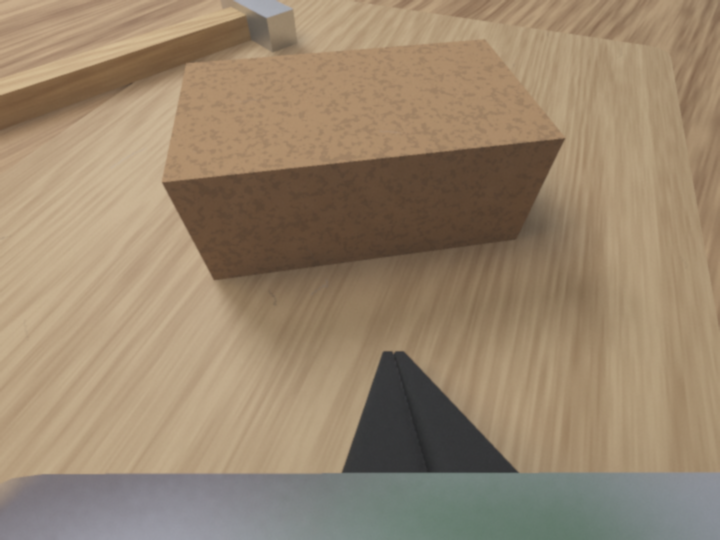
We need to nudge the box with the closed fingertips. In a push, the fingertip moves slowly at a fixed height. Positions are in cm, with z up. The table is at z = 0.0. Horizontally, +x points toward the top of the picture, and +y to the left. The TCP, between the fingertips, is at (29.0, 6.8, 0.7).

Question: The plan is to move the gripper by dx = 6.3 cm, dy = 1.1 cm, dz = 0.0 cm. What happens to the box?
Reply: It slides along with almost no turn.
